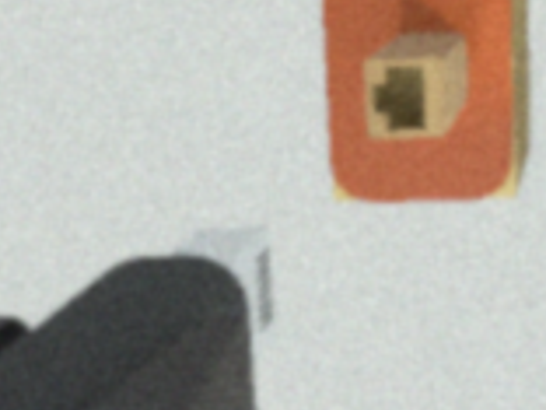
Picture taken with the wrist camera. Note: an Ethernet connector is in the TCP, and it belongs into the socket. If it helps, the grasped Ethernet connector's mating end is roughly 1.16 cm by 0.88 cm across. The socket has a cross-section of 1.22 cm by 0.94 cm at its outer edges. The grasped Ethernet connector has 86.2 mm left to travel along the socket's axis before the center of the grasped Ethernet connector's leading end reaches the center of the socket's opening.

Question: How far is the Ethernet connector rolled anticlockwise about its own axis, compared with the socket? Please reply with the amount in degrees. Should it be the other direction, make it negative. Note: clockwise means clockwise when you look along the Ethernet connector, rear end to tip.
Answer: 0
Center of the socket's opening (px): (405,98)
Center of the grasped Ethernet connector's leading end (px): (238,281)
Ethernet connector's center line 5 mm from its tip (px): (219,301)
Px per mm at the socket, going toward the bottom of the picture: 5.3
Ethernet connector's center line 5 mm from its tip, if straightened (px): (219,301)
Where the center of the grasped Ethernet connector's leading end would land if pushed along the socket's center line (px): (406,97)
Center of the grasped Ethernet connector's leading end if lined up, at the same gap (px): (237,283)
